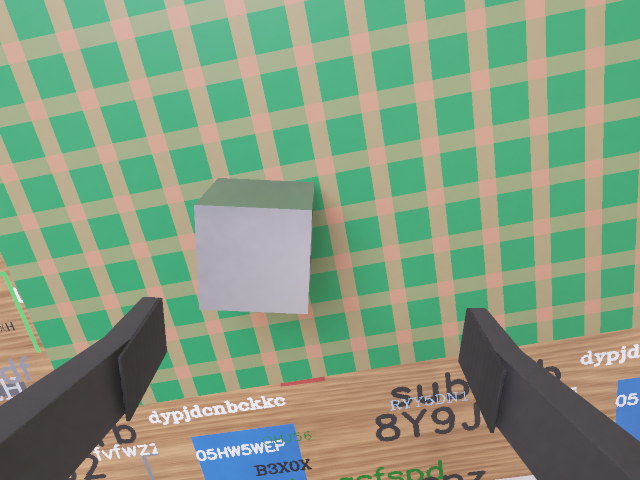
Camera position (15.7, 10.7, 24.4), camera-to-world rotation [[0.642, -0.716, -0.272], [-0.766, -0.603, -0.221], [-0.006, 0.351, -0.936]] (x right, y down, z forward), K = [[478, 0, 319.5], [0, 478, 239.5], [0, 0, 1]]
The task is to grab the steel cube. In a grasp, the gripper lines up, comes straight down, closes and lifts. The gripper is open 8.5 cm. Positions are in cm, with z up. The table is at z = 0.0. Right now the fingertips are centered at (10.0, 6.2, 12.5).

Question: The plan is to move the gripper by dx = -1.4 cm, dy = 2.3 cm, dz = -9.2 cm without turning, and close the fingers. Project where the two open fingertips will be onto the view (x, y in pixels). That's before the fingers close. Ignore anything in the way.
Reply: (168, 213) and (351, 220)

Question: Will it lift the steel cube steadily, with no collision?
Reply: Yes.

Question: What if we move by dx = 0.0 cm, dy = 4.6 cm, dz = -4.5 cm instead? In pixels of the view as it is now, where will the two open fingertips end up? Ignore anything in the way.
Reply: (94, 186) and (336, 194)

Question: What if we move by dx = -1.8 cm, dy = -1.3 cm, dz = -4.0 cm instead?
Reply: (200, 321) and (424, 328)

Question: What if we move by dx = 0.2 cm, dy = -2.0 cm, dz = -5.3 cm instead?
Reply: (251, 280) and (464, 287)

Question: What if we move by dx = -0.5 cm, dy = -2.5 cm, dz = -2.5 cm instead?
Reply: (238, 338) and (481, 346)

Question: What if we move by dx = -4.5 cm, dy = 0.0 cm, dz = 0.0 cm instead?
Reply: (84, 422) and (356, 431)

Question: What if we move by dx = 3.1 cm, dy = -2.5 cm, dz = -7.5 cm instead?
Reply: (308, 219) and (507, 226)

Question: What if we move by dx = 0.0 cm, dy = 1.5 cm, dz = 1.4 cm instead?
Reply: (97, 321) and (436, 332)
